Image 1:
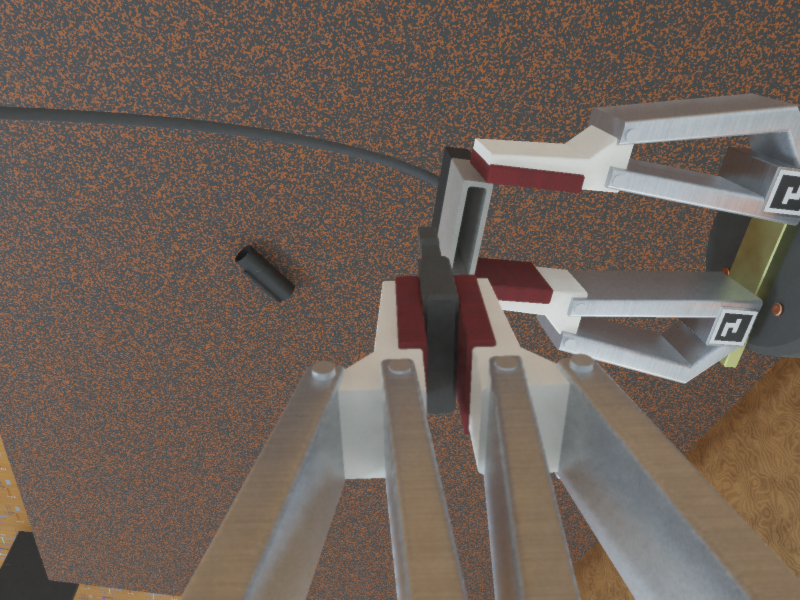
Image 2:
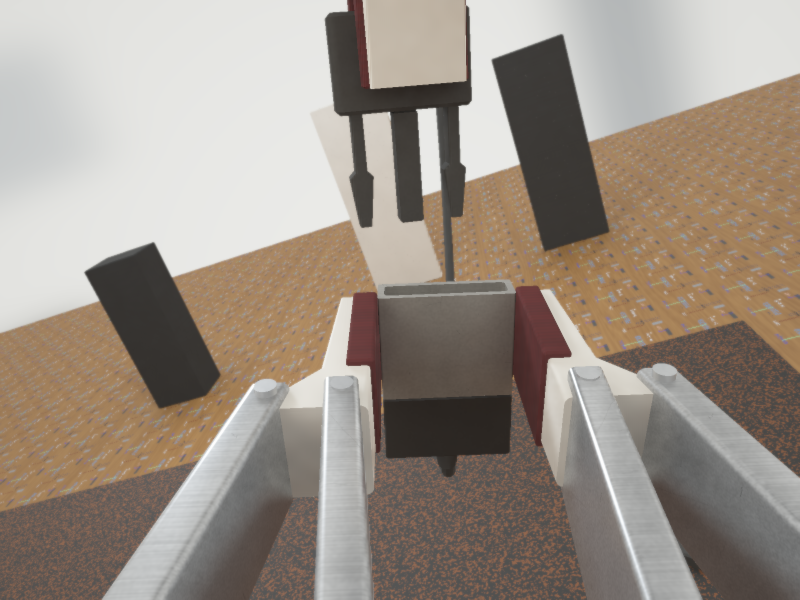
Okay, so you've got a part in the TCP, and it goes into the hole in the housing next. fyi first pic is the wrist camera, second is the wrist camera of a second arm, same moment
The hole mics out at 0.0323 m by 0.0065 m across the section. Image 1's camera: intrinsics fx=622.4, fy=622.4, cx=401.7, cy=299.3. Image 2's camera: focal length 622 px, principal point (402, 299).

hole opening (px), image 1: (468, 233)
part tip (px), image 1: (426, 268)
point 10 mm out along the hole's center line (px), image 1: (473, 243)
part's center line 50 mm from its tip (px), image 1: (439, 352)
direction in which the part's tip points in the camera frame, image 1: [-0.03, -0.47, 0.88]
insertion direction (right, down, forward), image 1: [-0.06, -0.44, 0.89]
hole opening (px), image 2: (445, 288)
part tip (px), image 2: (410, 219)
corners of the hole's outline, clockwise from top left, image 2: (384, 286), (504, 281), (508, 290), (384, 295)
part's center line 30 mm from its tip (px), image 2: (403, 106)
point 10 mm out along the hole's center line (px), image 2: (445, 252)
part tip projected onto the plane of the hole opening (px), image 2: (412, 270)
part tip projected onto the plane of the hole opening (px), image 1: (422, 250)

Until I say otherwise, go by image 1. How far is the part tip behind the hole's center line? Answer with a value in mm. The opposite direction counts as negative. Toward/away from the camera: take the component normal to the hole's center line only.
0.4

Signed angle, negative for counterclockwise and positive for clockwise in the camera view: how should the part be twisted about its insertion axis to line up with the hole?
9°

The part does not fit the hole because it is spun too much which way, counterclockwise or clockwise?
counterclockwise

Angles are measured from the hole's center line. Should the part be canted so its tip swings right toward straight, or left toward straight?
Left

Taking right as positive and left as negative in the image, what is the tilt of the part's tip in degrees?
2°

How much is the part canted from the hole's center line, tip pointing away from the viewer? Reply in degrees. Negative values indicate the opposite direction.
-1

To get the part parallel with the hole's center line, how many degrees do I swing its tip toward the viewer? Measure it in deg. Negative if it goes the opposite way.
-1

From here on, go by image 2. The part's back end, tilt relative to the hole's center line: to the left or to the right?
left
